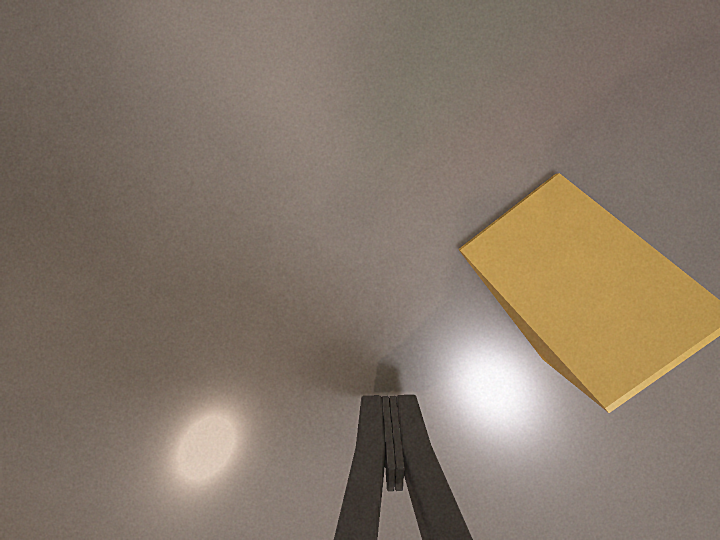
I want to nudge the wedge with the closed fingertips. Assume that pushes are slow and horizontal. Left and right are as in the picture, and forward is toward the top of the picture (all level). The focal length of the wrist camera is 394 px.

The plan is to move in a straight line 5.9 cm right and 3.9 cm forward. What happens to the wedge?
It slides along with almost no turn.

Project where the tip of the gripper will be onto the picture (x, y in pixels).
[555, 303]

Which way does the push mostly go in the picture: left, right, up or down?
right
